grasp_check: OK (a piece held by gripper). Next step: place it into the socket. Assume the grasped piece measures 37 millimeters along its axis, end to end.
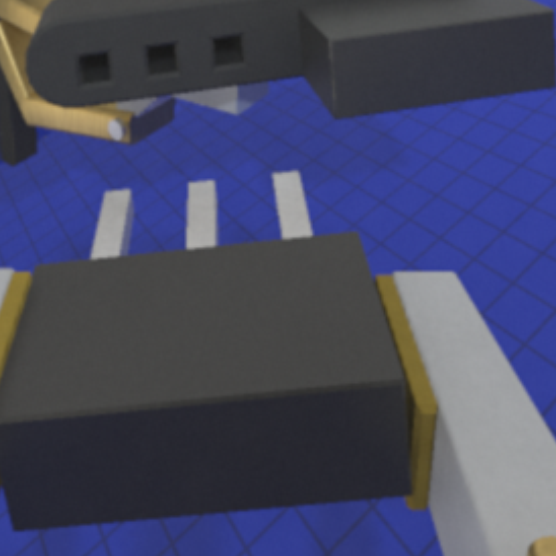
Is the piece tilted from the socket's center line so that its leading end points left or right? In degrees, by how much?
Right, 8°
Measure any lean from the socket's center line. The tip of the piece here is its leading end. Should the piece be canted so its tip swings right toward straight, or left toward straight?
Left
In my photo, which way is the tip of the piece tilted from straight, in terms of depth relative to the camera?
Toward the camera
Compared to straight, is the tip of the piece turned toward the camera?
Yes
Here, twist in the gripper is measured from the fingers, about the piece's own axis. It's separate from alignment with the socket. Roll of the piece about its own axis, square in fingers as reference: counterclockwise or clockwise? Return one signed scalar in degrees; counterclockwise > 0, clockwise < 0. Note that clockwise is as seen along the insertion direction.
7
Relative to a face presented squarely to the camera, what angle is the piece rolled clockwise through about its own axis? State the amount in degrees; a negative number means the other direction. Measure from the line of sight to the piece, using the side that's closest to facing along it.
-7
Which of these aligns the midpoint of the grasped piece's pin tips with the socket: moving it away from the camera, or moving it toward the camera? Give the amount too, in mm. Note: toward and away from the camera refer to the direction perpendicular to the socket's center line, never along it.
Toward, 11 mm
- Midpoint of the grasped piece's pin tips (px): (202, 192)
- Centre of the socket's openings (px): (162, 60)
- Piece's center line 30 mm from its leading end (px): (202, 387)
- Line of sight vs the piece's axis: 36°
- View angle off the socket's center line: 20°
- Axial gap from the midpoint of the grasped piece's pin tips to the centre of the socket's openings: 26 mm
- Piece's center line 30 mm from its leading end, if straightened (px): (238, 353)
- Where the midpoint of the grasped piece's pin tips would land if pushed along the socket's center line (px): (186, 116)
